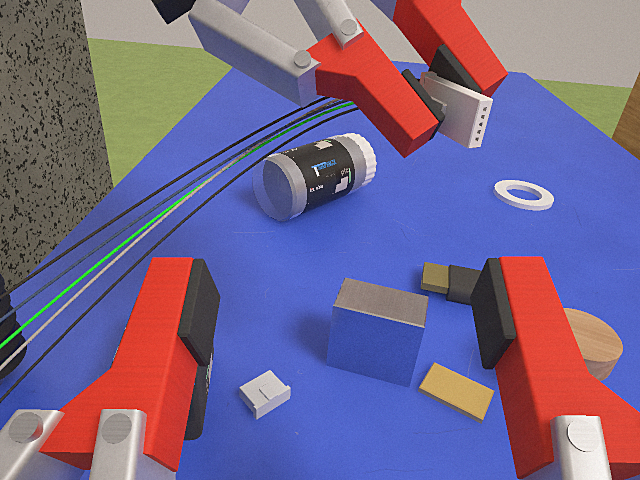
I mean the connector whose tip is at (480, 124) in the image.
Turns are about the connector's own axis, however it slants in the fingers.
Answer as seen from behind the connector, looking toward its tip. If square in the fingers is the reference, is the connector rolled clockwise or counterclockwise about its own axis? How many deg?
counterclockwise, 31 degrees
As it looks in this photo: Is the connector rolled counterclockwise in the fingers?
no
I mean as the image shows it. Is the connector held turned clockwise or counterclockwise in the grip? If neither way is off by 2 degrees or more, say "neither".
clockwise
